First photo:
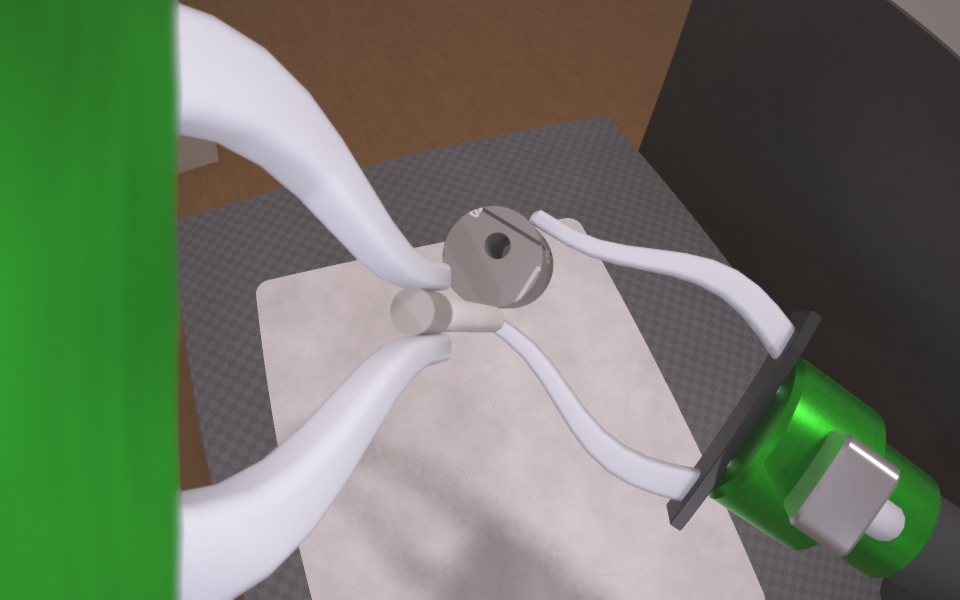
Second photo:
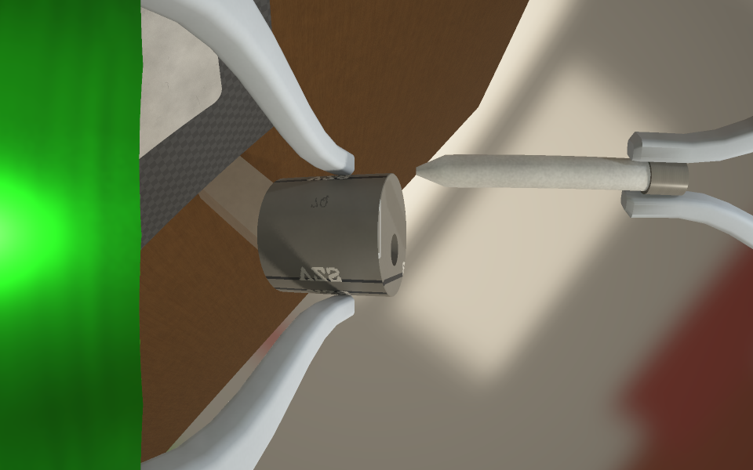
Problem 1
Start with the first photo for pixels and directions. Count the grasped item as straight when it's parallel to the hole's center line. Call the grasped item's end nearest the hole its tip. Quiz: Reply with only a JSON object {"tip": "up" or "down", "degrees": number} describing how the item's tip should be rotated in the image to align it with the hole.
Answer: {"tip": "up", "degrees": 2}
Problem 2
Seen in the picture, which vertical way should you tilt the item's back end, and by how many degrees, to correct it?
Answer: Down, 2°
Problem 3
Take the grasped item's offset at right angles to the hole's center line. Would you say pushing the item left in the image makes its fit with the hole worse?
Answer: No
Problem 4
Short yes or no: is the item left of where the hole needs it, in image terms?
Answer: No
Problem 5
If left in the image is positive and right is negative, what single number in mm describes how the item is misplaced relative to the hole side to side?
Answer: -2 mm
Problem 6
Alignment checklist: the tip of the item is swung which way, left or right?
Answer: right
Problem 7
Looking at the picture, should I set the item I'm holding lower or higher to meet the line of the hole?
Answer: higher
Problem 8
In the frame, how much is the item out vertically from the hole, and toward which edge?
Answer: 29 mm, toward the bottom edge
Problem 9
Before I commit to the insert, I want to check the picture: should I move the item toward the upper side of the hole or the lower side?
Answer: Move it toward the upper side in the picture.
